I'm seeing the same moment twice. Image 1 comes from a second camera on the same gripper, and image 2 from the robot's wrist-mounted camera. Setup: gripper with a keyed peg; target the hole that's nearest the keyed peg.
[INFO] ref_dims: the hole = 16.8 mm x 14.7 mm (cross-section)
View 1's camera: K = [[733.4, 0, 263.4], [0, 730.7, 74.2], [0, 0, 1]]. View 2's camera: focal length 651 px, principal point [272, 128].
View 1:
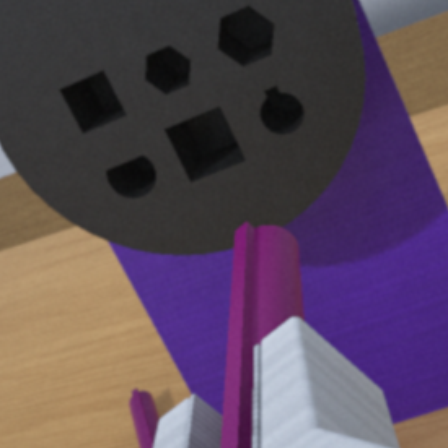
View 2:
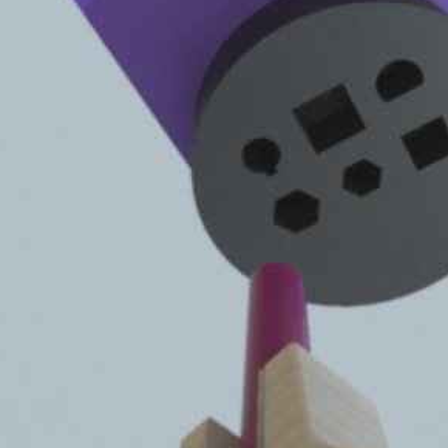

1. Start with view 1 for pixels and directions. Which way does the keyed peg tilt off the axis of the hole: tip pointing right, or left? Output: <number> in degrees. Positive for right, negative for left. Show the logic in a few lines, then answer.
Tip at [268, 251]
20 mm back along its center line: [269, 309]
If it were straight, that would be at [261, 301]
The difference has a component of 9.7 px right
At about 5.12 px/mm, that's 9.7 / 5.12 = 1.9 mm
Its rear end leans asin(1.9 / 20) = 5° that way, so its tip points left
So: -5

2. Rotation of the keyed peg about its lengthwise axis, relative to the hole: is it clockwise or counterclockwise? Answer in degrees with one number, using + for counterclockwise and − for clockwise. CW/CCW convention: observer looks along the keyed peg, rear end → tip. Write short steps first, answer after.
Across its tip, its midline runs from [247, 269] to [290, 233]
Matched to the hole, that would run from [241, 262] to [296, 240]
So it's rolled about 19° counterclockwise
So: 19

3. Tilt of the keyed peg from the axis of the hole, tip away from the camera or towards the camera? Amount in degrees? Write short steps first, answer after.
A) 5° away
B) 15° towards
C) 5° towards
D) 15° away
If it were straight, the keyed peg would be seen about 29° from end-on
It's seen about 34° from end-on
Its rear end leans 34 - 29 = 5° away from the camera, so its tip points towards the camera
So: C

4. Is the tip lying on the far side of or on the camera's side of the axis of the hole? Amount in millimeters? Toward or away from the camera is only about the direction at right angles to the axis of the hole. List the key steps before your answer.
View 1: tip at [268, 251], hole at [282, 113]
View 2: tip at [275, 285], hole at [261, 155]
Let g be the gap along the axis, d the offset away from view 1's camera, and s the offset to the right in view 1
s ≈ 2.7 mm
In view 1 it looks 30.6 mm out along the axis: 0.32 g + 0.95 d - 0.02 s = 30.6
In view 2 it looks 32.5 mm out along the axis: 0.45 g - 0.87 d - 0.2 s = 32.5
Solving: g = 82.2 mm, d = 4.6 mm
So: Far side, 4.6 mm

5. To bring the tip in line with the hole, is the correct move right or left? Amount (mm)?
Left, 2.7 mm
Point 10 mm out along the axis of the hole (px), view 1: [280, 123]
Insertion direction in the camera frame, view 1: [0.08, -0.26, 0.96]
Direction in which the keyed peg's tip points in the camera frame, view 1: [0.00, -0.34, 0.94]
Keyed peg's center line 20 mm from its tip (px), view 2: [276, 336]
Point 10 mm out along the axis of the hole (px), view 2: [263, 168]
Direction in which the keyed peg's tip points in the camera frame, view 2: [0.00, -0.34, 0.94]
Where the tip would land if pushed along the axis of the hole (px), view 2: [254, 143]
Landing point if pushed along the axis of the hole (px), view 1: [287, 128]

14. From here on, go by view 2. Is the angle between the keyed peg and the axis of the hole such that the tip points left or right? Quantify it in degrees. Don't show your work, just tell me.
Right, 4°

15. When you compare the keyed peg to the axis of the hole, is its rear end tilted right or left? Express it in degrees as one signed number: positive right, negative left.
-4
